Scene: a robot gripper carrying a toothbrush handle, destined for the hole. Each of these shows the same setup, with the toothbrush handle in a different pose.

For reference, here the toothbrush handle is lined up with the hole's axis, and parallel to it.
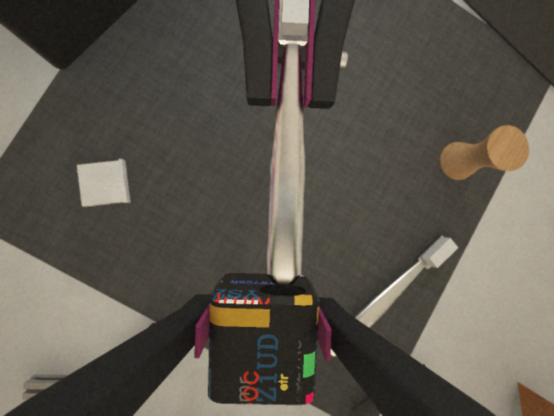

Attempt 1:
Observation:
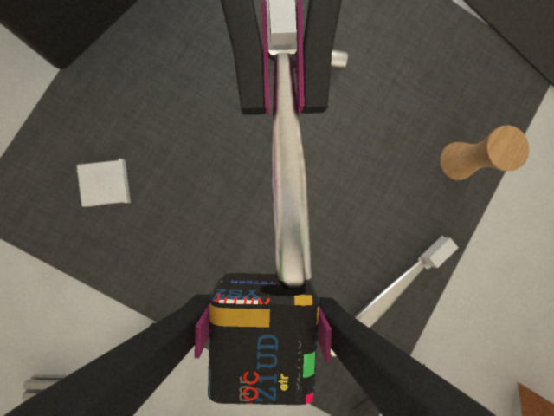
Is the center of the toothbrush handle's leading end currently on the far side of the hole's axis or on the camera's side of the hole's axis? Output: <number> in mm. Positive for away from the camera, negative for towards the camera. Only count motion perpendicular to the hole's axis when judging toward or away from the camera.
0.5
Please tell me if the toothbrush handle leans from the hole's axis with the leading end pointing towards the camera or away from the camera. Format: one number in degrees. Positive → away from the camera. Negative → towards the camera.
-1
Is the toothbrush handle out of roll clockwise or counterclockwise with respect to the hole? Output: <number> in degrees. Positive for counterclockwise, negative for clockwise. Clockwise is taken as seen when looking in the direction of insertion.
0
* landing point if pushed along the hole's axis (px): [294, 290]

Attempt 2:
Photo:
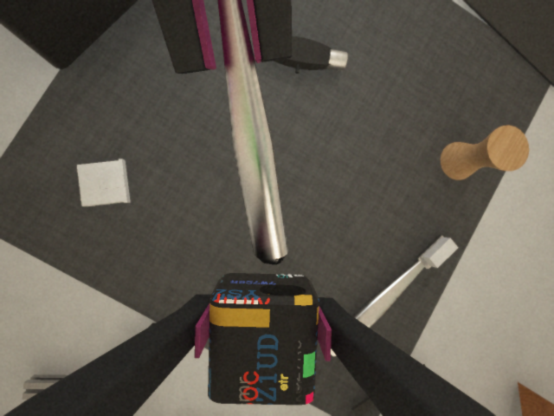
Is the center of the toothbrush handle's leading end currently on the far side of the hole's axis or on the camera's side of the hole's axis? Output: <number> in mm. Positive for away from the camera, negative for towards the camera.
-2.8
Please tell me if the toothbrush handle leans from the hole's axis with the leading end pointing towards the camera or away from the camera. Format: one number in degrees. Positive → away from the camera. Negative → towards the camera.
18
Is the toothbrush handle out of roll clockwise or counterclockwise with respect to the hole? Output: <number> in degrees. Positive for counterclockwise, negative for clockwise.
-29
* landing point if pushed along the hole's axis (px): [270, 291]

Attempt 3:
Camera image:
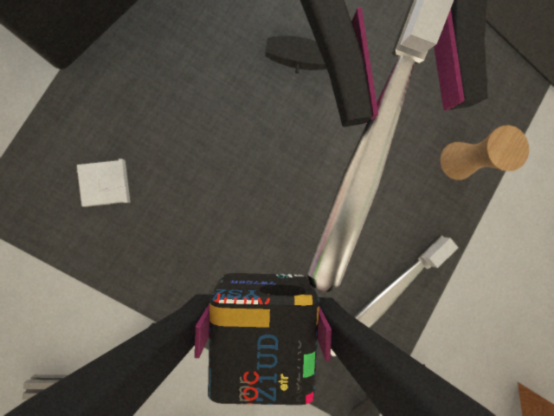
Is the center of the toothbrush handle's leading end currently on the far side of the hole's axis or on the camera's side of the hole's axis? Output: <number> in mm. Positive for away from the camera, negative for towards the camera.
1.9
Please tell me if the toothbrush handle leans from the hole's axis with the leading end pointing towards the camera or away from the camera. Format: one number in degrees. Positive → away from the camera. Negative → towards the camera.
3
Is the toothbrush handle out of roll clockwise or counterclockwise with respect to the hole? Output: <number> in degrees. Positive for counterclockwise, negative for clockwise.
0
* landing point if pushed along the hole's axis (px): [319, 290]

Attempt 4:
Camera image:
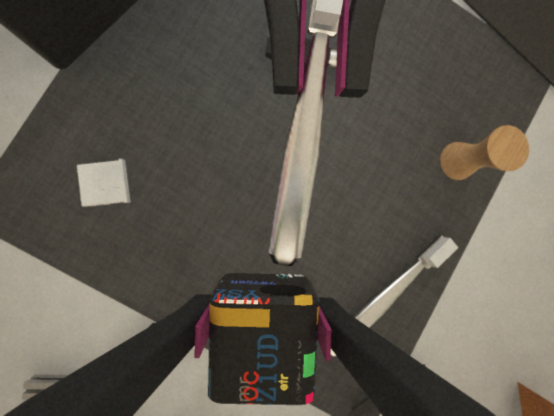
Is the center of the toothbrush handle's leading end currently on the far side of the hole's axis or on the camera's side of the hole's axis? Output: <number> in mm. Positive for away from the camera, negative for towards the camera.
5.4
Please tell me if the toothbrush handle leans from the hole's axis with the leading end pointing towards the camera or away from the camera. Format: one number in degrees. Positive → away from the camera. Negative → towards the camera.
2
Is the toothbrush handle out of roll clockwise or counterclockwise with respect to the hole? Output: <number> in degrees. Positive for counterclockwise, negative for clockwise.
0
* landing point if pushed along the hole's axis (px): [282, 285]

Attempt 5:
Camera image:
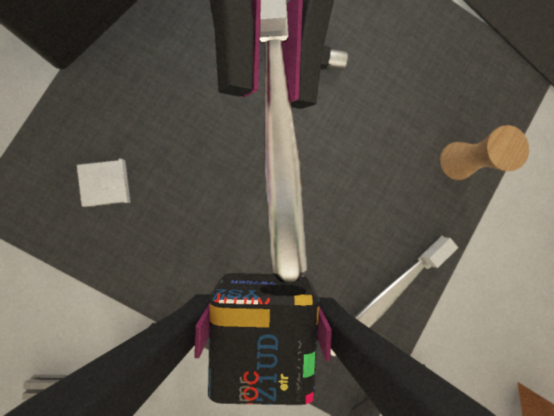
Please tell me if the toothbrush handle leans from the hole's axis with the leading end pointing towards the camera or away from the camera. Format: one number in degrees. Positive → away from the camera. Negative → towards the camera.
1
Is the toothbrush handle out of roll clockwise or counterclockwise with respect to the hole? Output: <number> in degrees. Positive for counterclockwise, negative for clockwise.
-1
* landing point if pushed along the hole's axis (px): [289, 290]

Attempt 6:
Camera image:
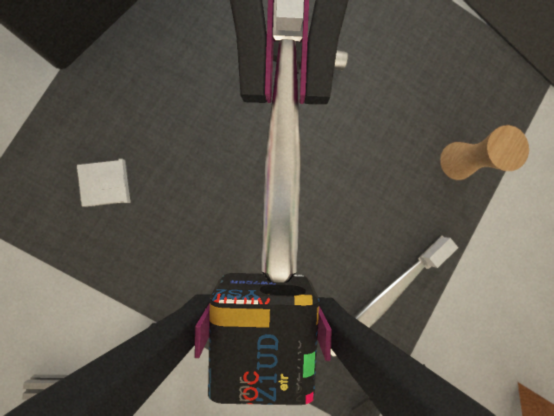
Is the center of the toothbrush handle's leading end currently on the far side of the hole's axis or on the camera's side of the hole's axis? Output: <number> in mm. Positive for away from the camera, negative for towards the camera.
-1.1
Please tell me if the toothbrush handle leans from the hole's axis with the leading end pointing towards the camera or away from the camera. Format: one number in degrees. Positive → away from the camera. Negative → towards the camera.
0
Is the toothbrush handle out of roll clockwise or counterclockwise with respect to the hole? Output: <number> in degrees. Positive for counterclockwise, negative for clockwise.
0
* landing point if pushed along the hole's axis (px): [278, 290]

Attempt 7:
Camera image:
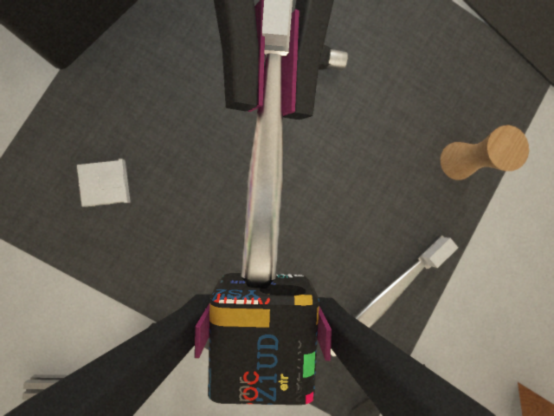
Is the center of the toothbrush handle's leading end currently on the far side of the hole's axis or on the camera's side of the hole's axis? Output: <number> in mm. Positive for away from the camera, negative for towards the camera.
2.8
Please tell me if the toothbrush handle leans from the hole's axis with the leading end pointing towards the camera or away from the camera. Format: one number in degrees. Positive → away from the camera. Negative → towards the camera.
0
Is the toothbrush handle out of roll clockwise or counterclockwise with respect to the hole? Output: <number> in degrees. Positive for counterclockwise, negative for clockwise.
-1
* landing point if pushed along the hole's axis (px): [257, 286]
